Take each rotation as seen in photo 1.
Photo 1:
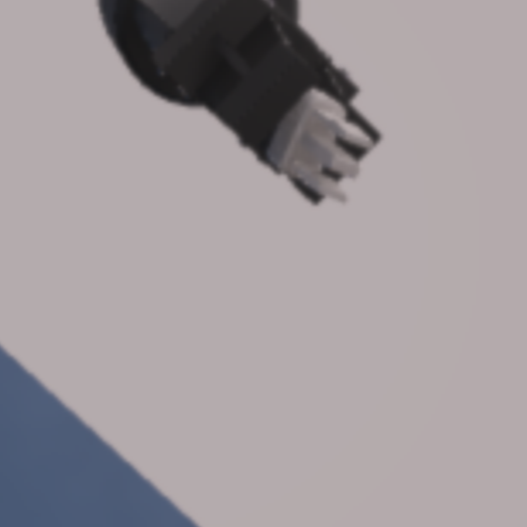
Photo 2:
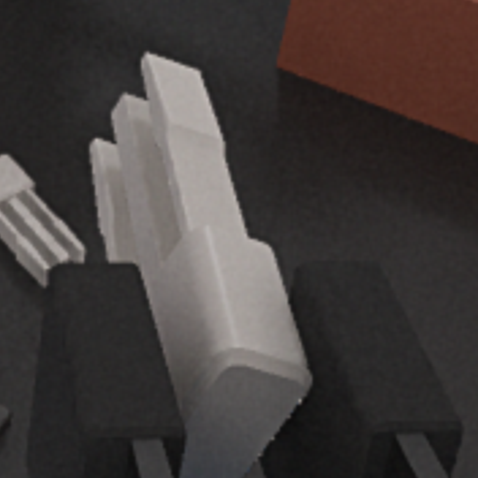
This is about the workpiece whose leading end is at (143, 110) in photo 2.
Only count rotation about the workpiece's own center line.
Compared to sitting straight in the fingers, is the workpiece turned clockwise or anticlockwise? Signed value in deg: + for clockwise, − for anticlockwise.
-19
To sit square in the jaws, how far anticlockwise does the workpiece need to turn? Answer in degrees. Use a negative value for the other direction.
-19
